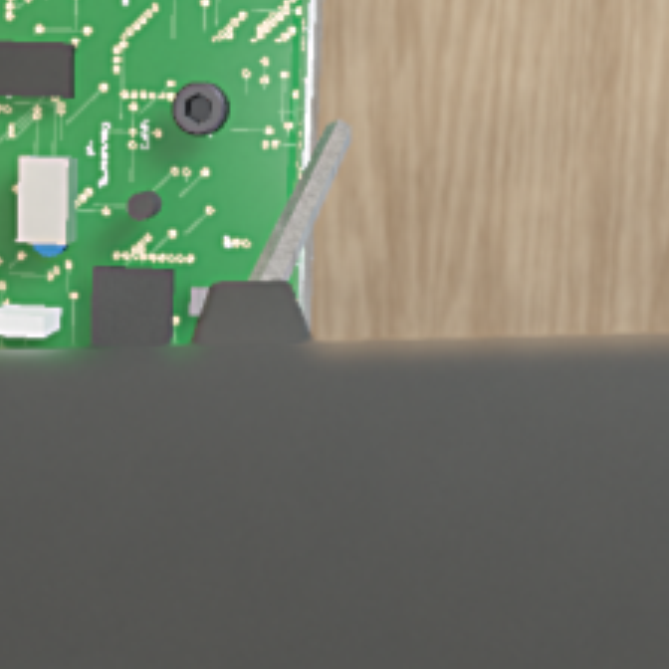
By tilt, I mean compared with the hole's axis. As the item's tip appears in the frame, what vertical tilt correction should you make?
Tip tilted down
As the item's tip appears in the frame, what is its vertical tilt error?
Tip tilted up
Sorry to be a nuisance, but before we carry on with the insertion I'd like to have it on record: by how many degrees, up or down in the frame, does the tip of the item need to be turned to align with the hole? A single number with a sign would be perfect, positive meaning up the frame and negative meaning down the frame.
-20°
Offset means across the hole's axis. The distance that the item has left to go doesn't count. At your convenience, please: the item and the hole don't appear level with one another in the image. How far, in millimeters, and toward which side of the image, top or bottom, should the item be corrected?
Toward the top, 2.5 mm
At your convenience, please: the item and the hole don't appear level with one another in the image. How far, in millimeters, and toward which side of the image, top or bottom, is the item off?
Toward the bottom, 2.5 mm
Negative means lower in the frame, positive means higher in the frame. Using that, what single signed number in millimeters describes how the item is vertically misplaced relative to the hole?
-2.5 mm
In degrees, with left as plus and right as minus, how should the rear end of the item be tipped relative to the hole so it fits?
-6°
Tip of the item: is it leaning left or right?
Right.
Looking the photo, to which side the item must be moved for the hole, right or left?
Left
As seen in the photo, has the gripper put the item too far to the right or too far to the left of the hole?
It has put it too far to the right.
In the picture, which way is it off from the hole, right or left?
right
